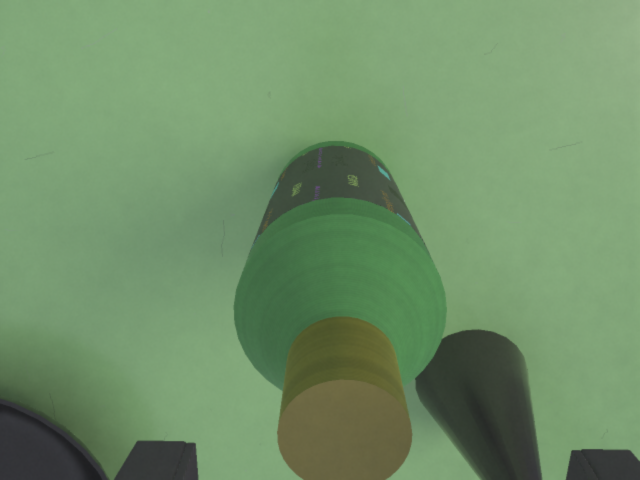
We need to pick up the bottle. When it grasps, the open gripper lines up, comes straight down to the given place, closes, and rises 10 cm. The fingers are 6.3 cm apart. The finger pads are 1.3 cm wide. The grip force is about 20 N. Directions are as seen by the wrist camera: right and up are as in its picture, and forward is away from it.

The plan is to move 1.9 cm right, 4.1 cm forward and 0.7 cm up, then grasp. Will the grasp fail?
Yes
